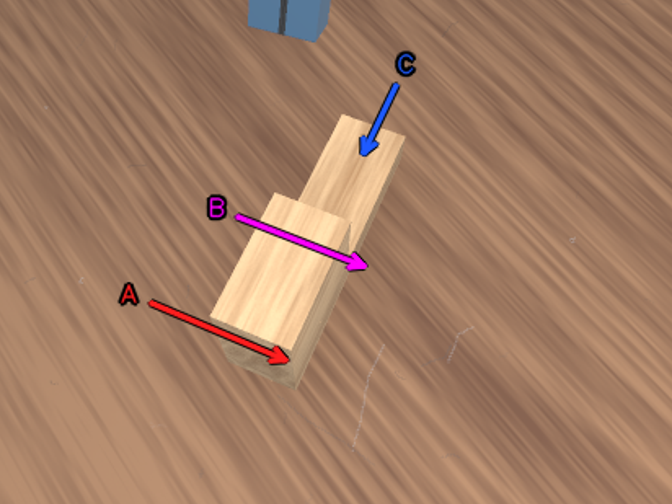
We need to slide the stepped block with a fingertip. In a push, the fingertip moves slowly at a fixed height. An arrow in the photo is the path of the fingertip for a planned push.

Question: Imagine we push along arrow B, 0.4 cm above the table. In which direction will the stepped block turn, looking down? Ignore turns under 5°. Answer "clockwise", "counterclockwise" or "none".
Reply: clockwise

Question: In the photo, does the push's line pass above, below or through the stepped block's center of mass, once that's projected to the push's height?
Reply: Above it

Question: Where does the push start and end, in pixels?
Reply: From (237, 216) to (363, 266)
